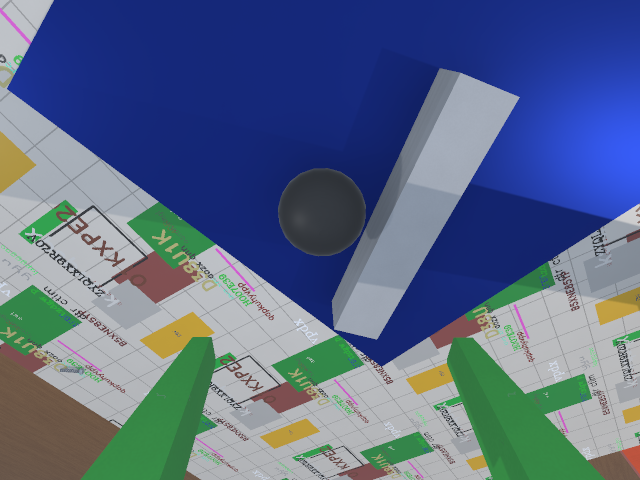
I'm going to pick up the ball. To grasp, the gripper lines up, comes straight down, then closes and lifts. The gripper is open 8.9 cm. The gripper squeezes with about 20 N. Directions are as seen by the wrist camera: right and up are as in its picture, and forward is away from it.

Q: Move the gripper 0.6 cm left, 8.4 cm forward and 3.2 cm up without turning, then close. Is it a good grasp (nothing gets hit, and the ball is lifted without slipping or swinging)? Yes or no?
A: No

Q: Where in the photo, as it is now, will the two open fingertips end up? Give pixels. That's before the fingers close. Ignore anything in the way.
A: [246, 253] and [390, 255]

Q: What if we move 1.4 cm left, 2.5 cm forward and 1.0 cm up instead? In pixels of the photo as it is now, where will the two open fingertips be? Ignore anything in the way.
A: [200, 307] and [398, 308]

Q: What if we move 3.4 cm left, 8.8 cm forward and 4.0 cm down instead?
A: [202, 367] and [344, 367]
